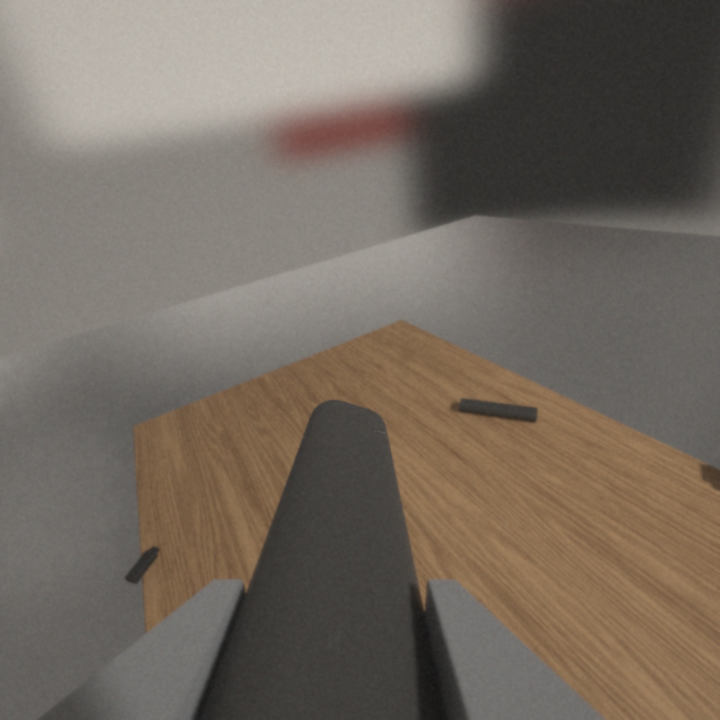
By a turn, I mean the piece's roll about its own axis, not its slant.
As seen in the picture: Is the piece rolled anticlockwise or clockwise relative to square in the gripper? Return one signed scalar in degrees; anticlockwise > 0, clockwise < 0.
-17.8
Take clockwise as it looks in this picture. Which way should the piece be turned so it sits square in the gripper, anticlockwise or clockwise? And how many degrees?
17.8° anticlockwise
